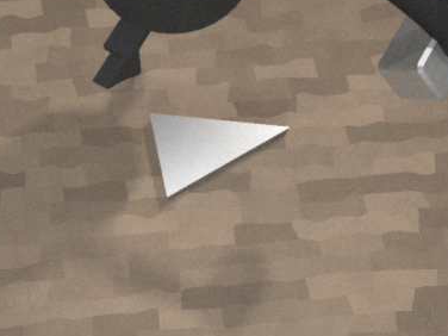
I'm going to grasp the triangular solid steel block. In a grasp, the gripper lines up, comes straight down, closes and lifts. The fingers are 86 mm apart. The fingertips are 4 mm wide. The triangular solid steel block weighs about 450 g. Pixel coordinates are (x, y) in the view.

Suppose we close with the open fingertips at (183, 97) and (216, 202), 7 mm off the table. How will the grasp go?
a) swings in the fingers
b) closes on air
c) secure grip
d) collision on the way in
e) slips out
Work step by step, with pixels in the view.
Way in: clear.
The fingers overlap it by 11 mm from their tips.
Width at the pads: 46 mm
Once gripped, the pads press on it about 20° from head-on.
Weight: about 450 g
Center of mass: (202, 148), 3 mm horizontally from the middle of where it's gripped
The pads can hold that.
Answer: c
